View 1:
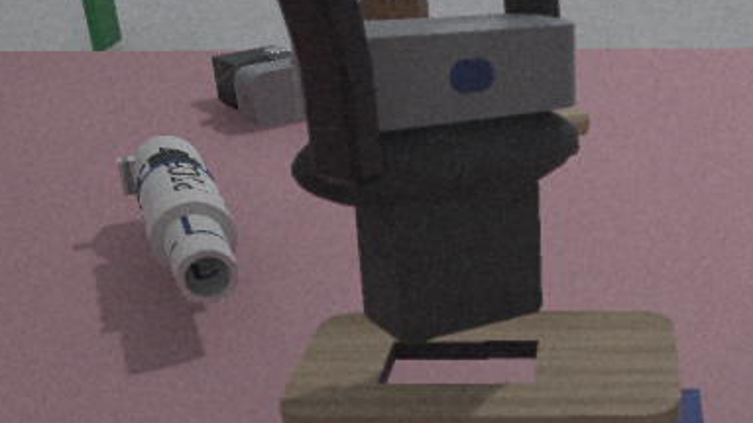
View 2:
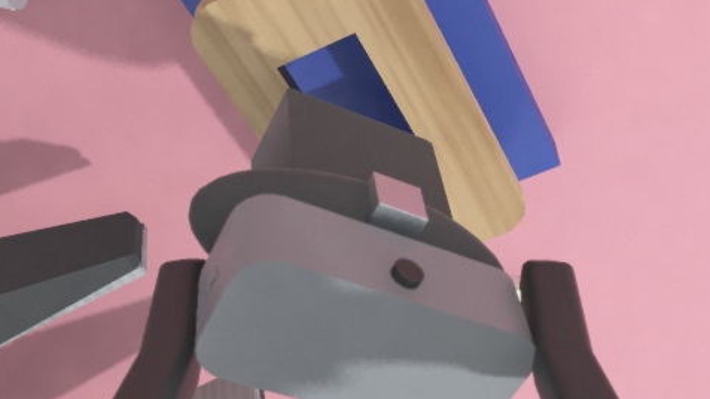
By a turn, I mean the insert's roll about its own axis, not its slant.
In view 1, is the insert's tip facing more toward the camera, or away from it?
away
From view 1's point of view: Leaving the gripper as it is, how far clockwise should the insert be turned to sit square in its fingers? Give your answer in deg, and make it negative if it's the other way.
-26
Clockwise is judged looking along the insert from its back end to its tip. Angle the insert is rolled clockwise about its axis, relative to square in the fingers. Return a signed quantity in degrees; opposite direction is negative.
26
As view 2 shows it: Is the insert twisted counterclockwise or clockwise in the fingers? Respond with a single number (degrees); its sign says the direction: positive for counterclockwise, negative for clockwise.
-26
